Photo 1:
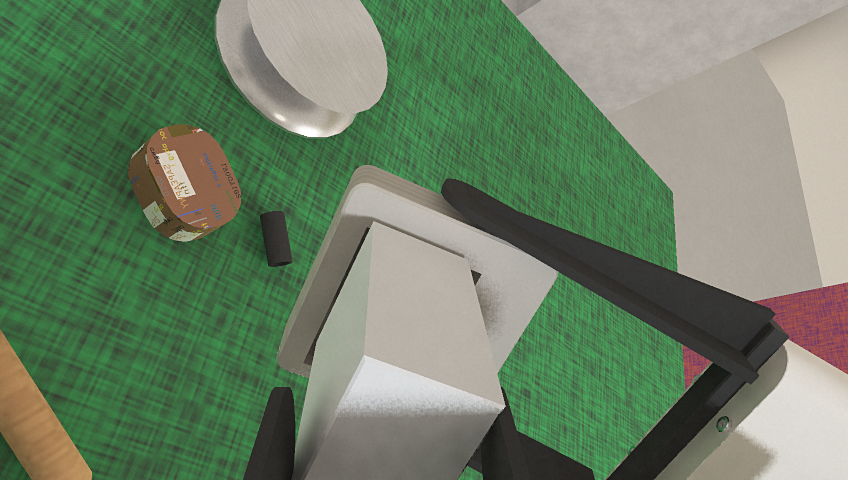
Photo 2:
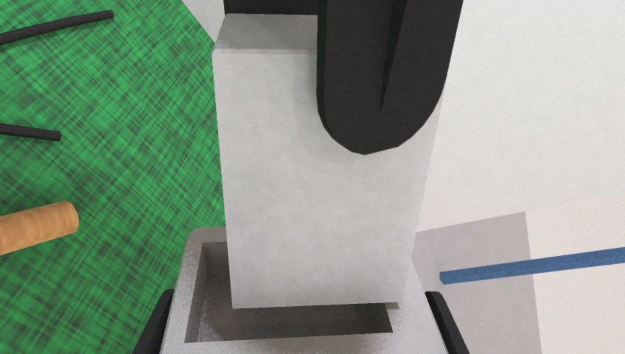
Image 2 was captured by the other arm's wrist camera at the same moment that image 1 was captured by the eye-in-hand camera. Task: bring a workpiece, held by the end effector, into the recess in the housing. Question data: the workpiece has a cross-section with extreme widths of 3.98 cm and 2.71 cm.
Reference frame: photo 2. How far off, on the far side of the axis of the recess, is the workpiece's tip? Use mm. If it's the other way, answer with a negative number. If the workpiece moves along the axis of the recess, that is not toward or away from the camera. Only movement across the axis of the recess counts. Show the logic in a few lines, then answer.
Photo 2: tip at [313, 266], recess at [287, 282]
Photo 1: tip at [390, 300], recess at [390, 319]
Let g be the gap along the axis, d the offset away from photo 2's camera, and s the offset to the right in photo 2
s ≈ 6.6 mm
In photo 2 it looks 3.9 mm out along the axis: 0.71 g + 0.71 d - 0.03 s = 3.9
In photo 1 it looks -5.1 mm out along the axis: 0.53 g - 0.4 d - 0.75 s = -5.1
Solving: g = 2.3 mm, d = 3.5 mm
Answer: 3.5
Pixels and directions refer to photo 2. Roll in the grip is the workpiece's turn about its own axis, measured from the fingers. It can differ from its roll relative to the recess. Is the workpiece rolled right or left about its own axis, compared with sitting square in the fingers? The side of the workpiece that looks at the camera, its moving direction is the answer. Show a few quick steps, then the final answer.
Across its tip, its midline runs from [238, 269] to [386, 264]
Square in the fingers, that would run from [243, 291] to [374, 245]
So it's rolled about 23° left
Answer: Left
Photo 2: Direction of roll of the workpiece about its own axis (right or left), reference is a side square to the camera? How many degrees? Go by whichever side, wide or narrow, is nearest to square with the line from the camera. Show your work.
Across its tip, its midline runs from [238, 269] to [386, 264]
Square to the camera, that would run from [239, 262] to [388, 270]
So it's rolled about 7° right
Answer: Right, 7°
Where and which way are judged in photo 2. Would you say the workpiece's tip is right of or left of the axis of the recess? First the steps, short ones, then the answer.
Tip at [313, 266], recess at [287, 282]
Gap along the axis ≈ 2.3 mm
Pushed straight in, it lands at [313, 273]
Its miss has a component of 25.4 px right
Scale that way ≈ 3.87 px/mm
Offset = 25.4 / 3.87 = 6.6 mm
Answer: Right
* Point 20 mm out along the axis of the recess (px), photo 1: [389, 362]
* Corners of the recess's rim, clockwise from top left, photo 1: [366, 227], [481, 274], [410, 400], [303, 362]
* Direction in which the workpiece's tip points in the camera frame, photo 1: [-0.05, -0.41, 0.91]
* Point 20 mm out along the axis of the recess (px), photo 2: [287, 219]
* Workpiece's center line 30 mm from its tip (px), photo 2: [318, 166]
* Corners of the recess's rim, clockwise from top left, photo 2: [202, 242], [365, 237], [393, 332], [184, 343]
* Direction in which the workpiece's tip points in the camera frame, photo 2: [-0.04, 0.85, 0.52]
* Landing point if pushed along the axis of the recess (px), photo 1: [390, 296]
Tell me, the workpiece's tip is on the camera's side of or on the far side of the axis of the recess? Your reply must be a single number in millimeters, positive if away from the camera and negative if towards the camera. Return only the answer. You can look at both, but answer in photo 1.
-7.4
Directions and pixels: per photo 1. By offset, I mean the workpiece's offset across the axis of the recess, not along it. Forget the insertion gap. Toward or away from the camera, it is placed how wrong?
Too much toward the camera
